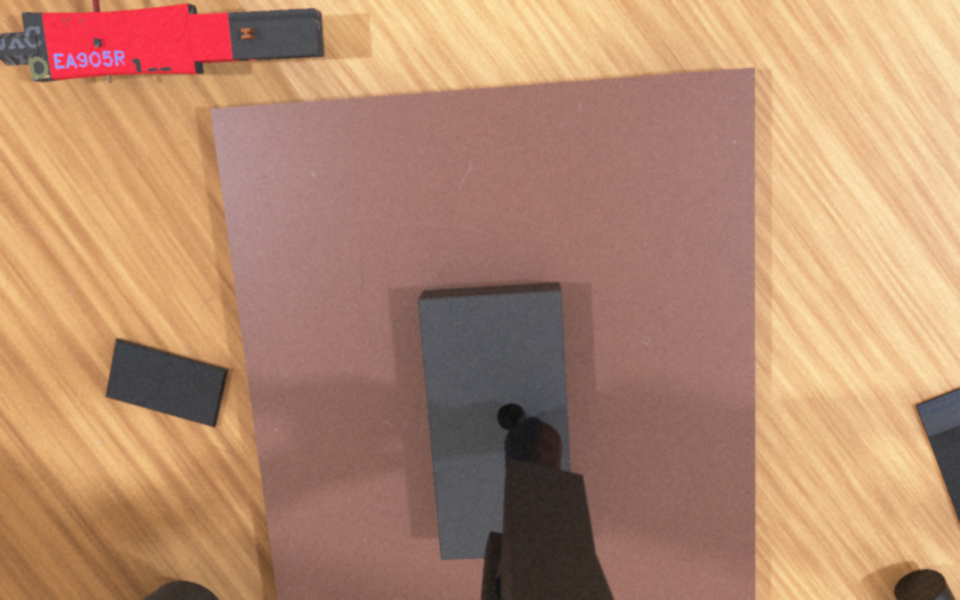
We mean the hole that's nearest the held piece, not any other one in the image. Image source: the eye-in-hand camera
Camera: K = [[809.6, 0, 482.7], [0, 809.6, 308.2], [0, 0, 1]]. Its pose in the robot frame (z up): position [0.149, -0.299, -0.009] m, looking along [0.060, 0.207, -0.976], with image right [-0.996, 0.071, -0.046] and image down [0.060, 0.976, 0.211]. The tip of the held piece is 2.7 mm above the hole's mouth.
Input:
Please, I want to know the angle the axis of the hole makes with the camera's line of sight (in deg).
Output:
20 degrees
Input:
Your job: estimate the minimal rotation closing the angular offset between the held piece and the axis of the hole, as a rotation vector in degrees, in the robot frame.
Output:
[10, -1, 0]
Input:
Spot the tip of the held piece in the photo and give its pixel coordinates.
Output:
(532, 425)
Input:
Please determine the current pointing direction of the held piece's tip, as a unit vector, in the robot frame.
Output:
[-0.02, -0.17, -0.99]
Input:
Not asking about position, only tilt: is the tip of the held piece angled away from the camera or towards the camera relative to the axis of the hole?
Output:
towards
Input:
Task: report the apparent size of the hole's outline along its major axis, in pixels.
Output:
29 px
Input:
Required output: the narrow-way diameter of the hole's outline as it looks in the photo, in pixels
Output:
28 px
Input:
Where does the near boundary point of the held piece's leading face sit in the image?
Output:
(532, 416)
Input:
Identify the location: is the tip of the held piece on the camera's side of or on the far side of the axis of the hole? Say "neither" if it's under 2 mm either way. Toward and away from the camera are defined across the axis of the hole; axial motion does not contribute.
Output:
neither
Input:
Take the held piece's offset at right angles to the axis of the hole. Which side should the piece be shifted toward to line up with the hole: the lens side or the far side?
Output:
the lens side
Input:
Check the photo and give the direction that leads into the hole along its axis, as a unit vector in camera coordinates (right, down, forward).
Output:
[0.05, -0.21, 0.98]
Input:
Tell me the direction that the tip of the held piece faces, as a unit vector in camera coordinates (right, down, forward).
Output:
[0.05, -0.37, 0.93]
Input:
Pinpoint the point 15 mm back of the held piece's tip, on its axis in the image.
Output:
(533, 457)
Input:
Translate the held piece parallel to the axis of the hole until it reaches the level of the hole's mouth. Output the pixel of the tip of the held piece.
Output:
(532, 421)
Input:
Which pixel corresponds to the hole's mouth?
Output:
(511, 417)
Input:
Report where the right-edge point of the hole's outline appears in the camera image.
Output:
(526, 417)
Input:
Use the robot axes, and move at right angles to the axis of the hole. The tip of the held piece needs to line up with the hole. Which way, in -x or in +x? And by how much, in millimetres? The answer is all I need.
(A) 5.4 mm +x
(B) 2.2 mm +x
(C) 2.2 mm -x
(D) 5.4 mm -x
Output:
A
